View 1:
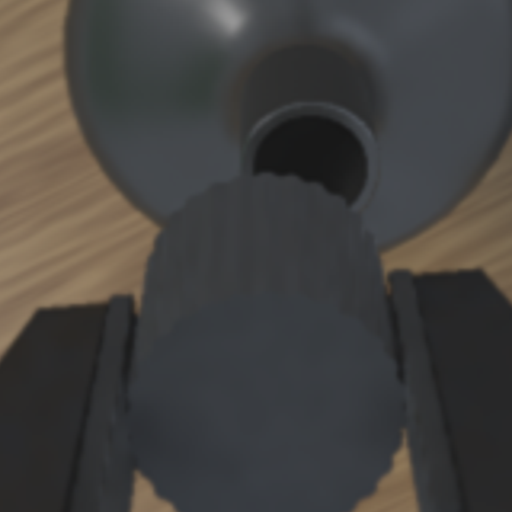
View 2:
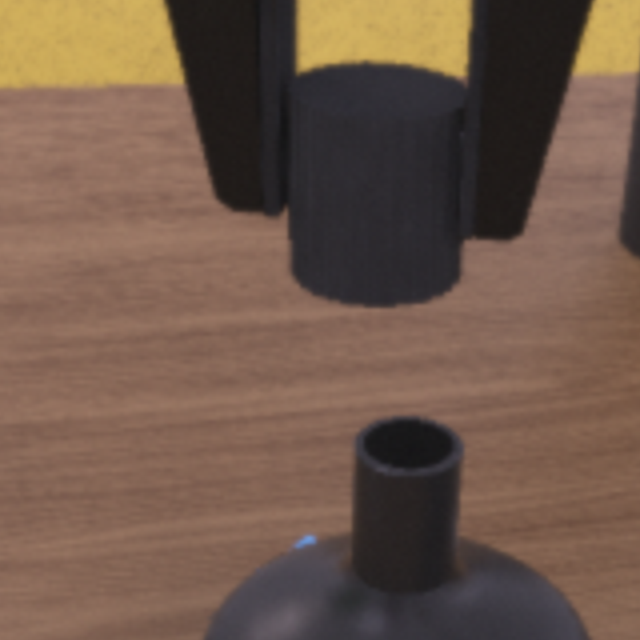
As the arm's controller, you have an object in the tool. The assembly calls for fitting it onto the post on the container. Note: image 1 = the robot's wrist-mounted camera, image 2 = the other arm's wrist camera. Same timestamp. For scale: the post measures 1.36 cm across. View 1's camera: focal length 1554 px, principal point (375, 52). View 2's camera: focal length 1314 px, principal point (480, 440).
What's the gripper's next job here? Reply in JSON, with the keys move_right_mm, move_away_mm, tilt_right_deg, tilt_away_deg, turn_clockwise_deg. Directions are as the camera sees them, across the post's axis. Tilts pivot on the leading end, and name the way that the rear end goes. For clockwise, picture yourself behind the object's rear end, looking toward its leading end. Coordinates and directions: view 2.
{"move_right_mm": 4.5, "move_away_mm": -0.6, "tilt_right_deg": 0, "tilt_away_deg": 0, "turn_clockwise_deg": 0}
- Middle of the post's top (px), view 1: (310, 169)
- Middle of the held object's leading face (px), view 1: (264, 283)
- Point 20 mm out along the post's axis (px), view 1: (319, 260)
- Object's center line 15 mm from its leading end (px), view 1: (266, 376)
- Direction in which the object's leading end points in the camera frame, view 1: [-0.08, -0.31, 0.95]
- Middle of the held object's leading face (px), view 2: (375, 269)
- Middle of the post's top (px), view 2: (408, 443)
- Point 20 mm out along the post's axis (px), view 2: (414, 297)
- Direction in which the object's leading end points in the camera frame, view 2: [-0.06, 0.84, 0.54]
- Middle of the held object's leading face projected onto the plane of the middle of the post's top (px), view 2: (371, 440)
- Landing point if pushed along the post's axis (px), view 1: (262, 175)
